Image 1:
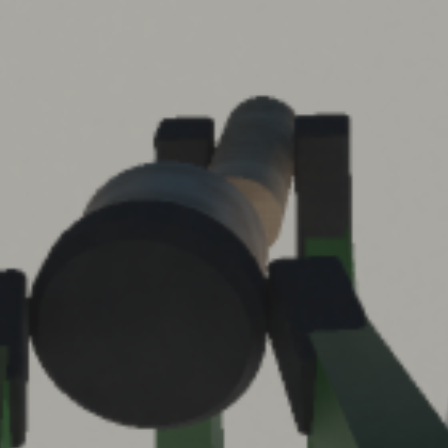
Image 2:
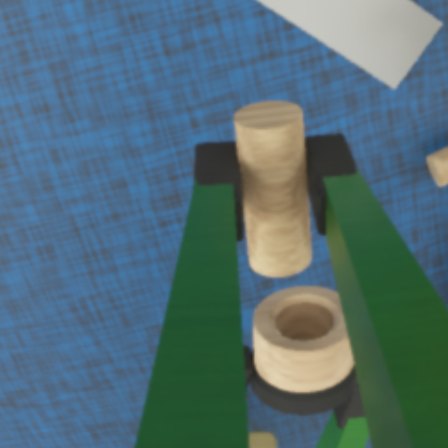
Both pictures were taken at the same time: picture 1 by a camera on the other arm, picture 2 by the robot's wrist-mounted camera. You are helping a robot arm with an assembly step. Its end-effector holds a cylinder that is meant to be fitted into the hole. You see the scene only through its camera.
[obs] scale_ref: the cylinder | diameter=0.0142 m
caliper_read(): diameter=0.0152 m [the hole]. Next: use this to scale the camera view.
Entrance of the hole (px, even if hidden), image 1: (172, 249)
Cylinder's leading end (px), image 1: (236, 219)
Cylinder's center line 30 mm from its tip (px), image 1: (259, 145)
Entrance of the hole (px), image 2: (304, 316)
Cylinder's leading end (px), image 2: (280, 258)
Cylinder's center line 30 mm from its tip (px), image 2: (270, 141)
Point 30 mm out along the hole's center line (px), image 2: (304, 220)
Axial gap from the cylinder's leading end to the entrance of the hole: 24 mm
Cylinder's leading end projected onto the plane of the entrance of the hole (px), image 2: (282, 335)
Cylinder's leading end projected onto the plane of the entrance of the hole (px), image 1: (219, 292)

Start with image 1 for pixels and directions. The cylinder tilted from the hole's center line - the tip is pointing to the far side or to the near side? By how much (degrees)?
Far side, 1.7°

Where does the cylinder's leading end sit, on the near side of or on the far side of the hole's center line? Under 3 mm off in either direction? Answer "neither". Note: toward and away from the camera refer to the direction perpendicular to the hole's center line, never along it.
Far side

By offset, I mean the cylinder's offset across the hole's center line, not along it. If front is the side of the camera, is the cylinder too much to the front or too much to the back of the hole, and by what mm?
Too much to the back, 4 mm.

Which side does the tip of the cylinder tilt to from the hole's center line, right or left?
Left

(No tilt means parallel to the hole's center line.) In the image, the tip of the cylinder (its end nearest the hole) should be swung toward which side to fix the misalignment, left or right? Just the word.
right

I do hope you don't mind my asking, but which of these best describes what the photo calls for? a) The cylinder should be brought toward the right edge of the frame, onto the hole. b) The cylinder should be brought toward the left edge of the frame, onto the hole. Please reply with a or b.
b

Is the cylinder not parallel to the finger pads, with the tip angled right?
No
